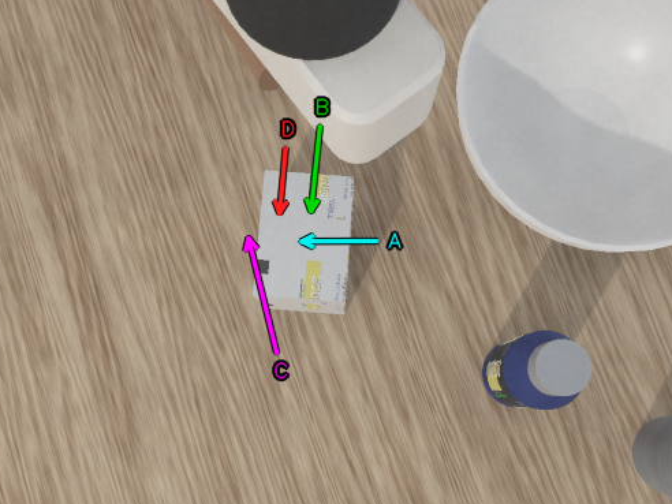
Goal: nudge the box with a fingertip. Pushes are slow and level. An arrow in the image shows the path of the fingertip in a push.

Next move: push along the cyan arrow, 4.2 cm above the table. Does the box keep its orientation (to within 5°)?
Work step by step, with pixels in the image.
The push goes from [376, 241] to [301, 241].
In the image, it goes mostly left.
The center of mass is at [307, 246]. Projected to the push's height, it's at [305, 241].
The push's line passes through the center of mass.
Pushing left, through the center of mass, slides it with almost no turn.
Answer: Yes.
